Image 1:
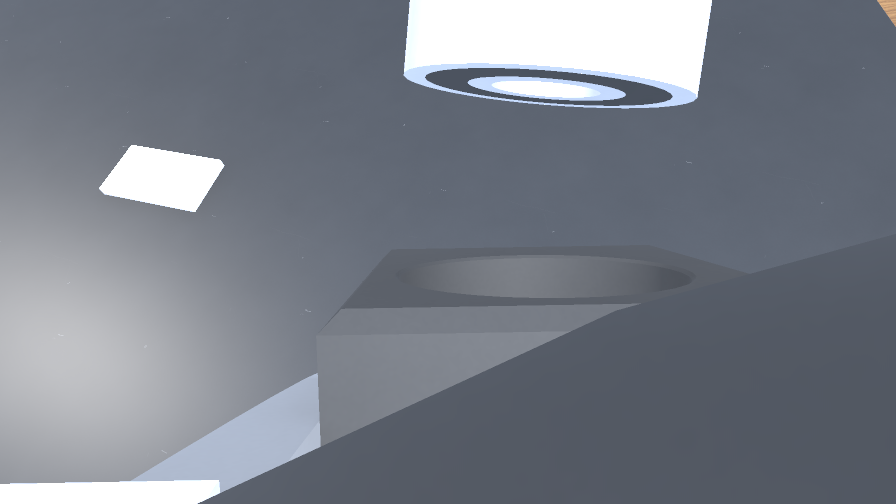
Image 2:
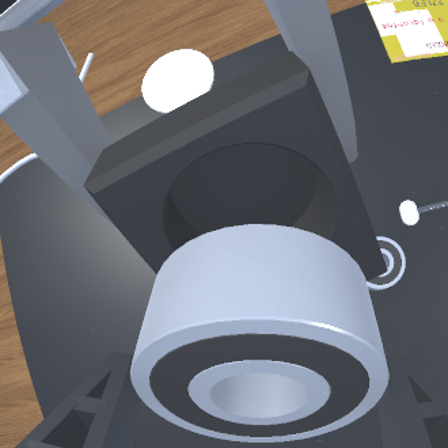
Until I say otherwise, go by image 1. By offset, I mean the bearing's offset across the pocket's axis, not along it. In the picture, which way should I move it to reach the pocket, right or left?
left
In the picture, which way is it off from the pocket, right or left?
right
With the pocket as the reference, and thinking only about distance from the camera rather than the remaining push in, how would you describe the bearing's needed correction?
Closer to the camera
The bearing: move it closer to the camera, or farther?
Closer
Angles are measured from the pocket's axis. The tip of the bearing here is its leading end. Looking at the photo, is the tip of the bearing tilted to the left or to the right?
To the left.
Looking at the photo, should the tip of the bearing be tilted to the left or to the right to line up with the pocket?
To the right.
